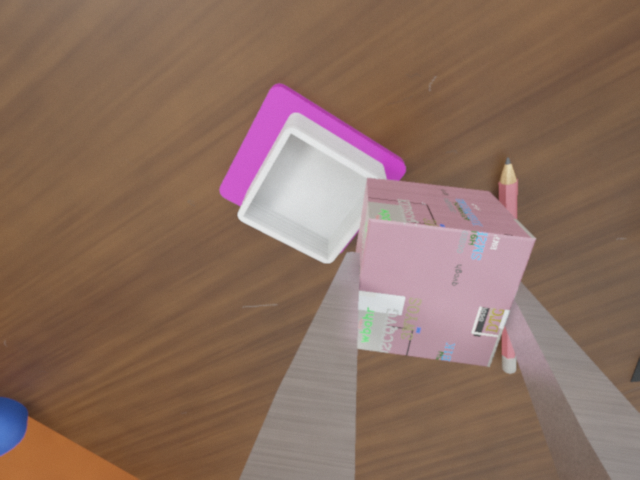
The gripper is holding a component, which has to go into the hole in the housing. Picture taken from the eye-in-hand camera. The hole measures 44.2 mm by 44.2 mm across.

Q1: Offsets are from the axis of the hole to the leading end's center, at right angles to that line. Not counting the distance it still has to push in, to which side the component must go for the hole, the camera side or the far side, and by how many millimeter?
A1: To the camera side, 8.3 mm.

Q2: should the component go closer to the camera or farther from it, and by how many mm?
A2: closer to the camera, 8.3 mm

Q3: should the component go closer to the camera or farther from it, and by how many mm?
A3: closer to the camera, 8.3 mm

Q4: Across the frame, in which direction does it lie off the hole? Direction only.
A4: right

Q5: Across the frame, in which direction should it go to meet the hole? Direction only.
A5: left

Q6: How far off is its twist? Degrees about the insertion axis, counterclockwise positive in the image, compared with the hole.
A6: +27

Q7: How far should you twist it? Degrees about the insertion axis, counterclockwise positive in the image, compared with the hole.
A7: -27

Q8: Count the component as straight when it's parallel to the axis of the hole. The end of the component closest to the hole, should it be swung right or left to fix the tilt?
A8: It should be swung left.

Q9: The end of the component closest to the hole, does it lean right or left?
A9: It leans right.

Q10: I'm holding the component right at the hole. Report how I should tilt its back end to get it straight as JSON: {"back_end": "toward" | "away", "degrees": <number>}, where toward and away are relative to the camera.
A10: {"back_end": "away", "degrees": 10}

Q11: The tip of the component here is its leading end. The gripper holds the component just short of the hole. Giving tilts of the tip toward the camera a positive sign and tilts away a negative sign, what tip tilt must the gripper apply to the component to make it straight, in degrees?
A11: +10°
